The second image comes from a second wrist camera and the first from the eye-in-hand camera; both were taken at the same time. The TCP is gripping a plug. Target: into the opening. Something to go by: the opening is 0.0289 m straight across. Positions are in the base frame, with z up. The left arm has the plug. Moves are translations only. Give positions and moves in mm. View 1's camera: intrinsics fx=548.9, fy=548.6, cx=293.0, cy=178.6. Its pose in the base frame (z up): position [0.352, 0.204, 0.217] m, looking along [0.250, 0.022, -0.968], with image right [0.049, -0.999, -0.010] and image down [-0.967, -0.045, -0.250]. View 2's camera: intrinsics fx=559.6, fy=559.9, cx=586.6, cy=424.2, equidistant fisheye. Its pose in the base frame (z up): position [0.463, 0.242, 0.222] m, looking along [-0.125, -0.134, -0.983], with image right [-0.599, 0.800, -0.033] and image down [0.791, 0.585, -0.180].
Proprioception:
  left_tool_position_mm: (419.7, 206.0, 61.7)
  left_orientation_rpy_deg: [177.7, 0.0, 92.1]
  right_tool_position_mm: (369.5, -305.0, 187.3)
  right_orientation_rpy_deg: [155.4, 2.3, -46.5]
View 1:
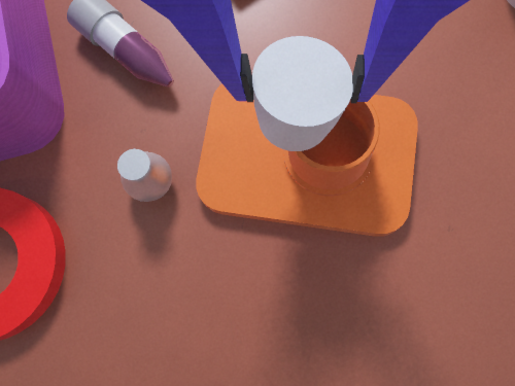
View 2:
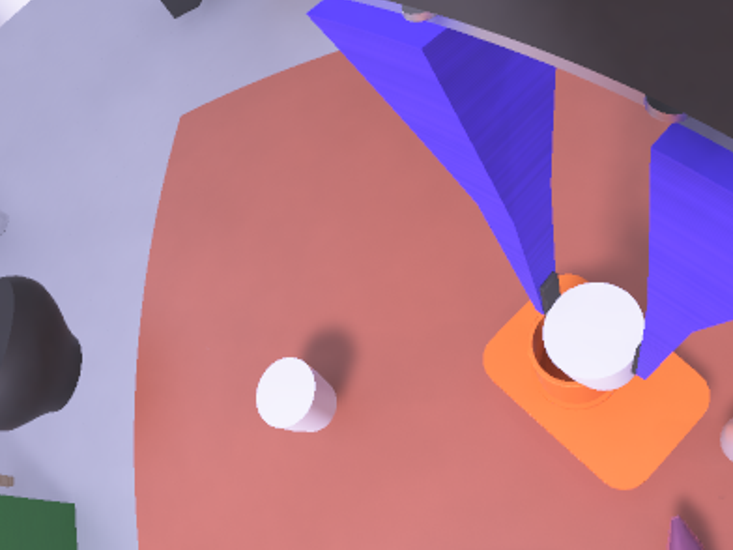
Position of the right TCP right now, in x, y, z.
(369.5, -305.0, 187.3)
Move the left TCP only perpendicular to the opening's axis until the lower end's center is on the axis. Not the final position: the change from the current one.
(0.6, -13.6, 0.0)
